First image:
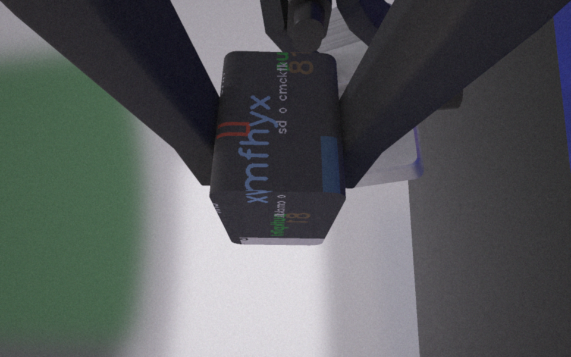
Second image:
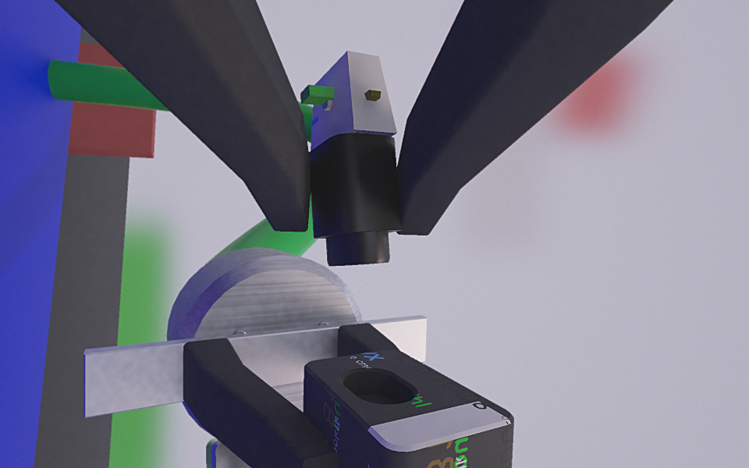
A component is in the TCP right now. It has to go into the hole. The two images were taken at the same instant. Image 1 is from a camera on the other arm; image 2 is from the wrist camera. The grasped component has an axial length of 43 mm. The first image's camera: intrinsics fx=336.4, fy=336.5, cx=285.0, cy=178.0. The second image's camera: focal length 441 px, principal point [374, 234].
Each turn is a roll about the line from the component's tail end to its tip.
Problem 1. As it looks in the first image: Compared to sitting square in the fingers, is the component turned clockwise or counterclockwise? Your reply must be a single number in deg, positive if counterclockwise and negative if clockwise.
-25.5
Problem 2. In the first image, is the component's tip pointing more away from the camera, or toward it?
toward
